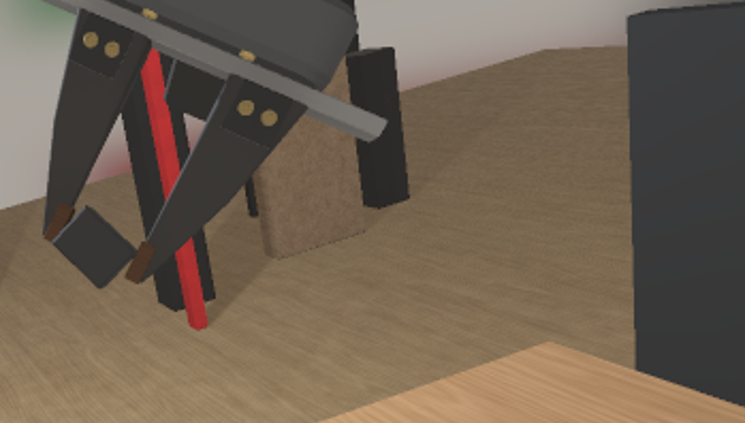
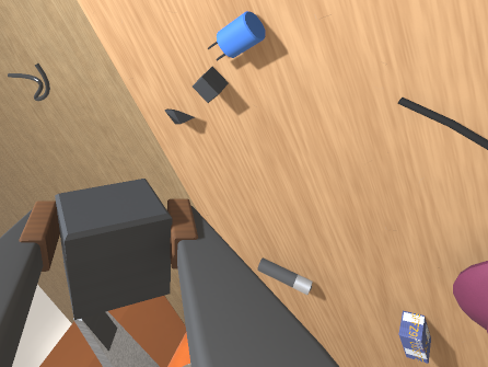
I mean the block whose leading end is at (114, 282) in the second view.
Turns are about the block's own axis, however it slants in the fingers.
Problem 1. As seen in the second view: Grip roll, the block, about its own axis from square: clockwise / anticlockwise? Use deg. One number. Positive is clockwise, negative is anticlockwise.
-17
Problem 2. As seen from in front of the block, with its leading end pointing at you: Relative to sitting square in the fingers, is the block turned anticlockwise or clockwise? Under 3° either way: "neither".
clockwise
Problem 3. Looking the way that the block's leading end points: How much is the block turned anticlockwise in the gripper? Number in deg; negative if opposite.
17
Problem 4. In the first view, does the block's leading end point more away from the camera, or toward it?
toward
